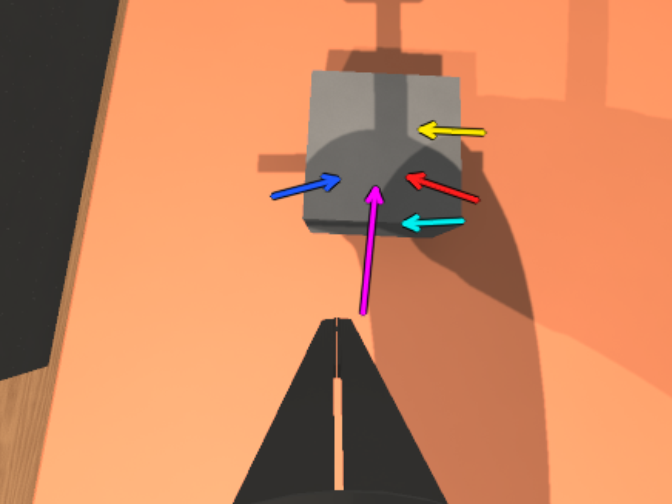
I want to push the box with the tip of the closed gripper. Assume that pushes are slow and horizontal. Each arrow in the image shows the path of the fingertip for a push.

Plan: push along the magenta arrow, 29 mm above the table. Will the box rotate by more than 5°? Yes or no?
No
